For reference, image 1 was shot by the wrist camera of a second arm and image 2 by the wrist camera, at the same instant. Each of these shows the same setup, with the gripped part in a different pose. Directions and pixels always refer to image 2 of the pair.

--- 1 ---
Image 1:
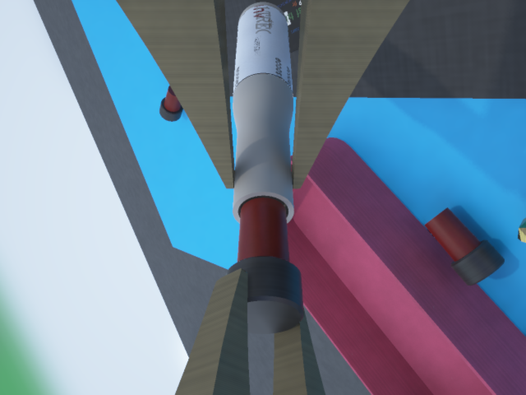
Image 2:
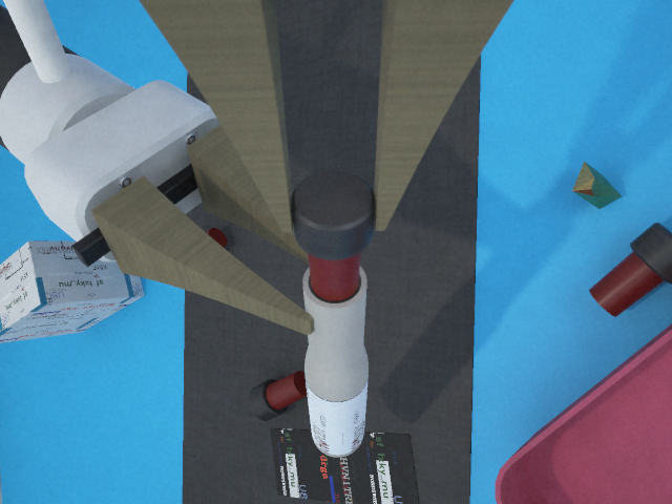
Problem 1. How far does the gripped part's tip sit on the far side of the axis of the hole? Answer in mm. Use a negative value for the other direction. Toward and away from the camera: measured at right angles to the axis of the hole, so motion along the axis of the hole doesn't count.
0.0
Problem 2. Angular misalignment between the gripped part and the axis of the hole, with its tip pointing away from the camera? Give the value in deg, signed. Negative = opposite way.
0.0

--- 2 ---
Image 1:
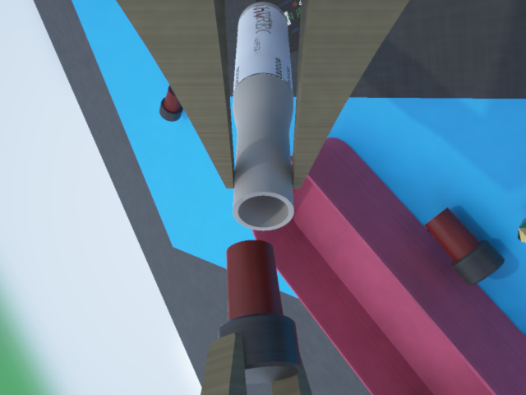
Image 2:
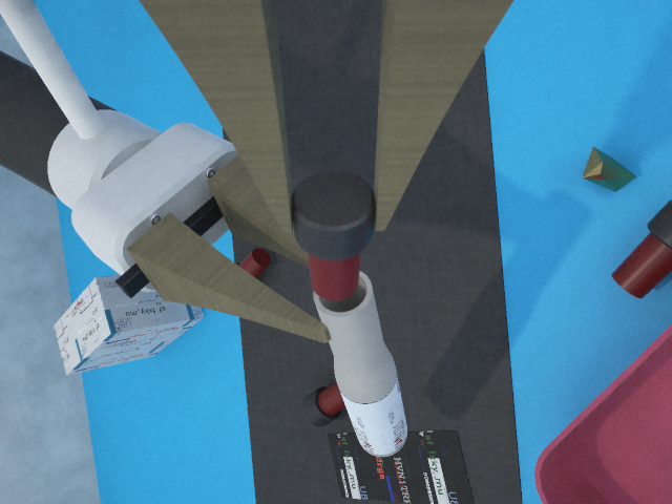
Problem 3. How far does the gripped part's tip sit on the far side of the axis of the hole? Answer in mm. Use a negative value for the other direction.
-5.7
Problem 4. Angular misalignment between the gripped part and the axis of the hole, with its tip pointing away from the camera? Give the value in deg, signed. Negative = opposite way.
2.7

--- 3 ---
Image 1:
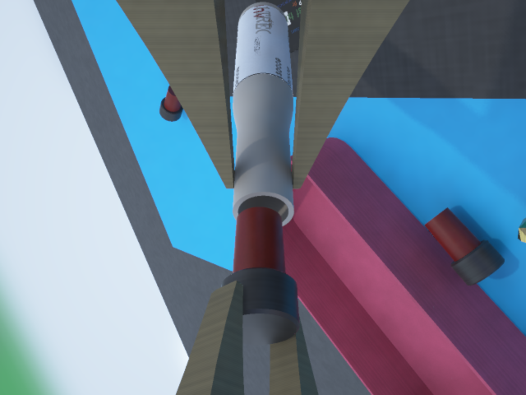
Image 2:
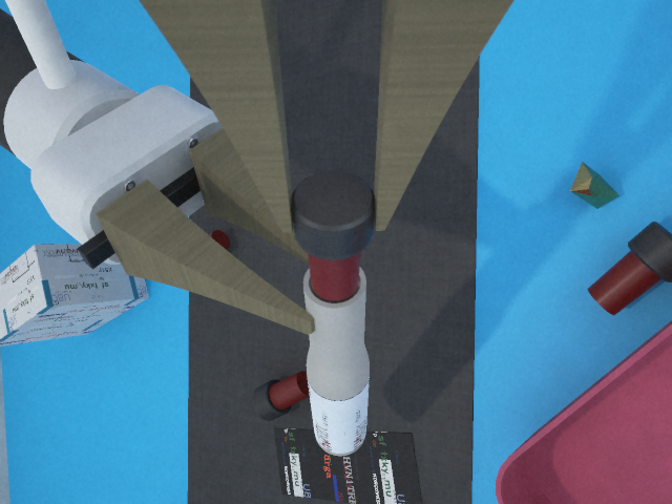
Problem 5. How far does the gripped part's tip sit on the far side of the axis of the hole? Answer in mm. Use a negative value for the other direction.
-2.1
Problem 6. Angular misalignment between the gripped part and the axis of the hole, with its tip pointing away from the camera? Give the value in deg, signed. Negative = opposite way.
0.2

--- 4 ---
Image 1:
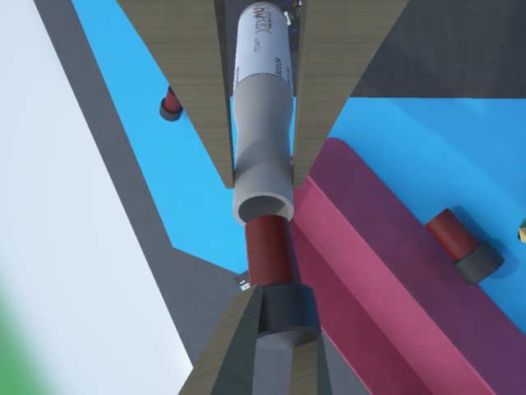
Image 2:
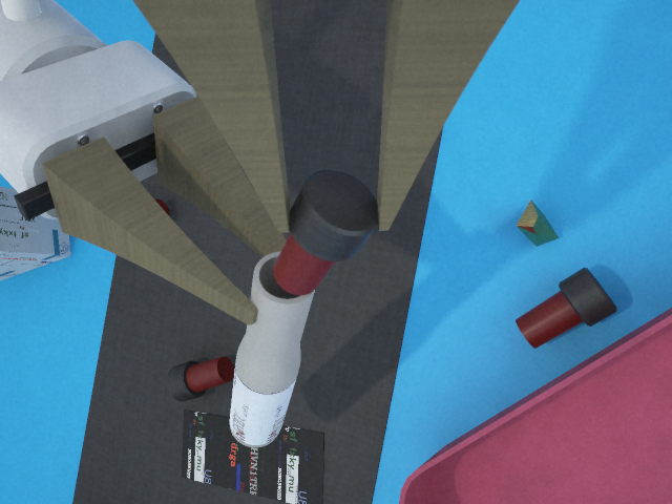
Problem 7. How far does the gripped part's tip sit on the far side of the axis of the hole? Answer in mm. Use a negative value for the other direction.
-0.9

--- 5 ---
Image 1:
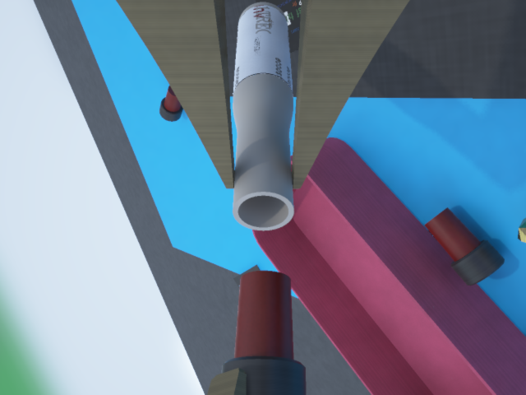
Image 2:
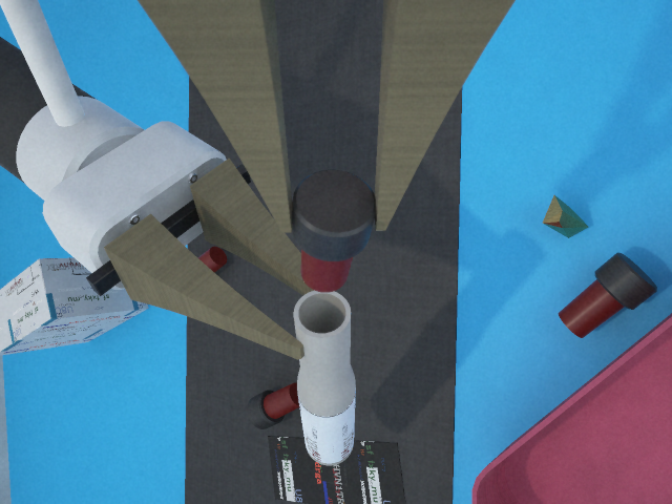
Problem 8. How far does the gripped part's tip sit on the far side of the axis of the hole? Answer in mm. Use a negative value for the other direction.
-0.6
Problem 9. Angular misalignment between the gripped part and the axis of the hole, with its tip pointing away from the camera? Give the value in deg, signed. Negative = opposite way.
7.2
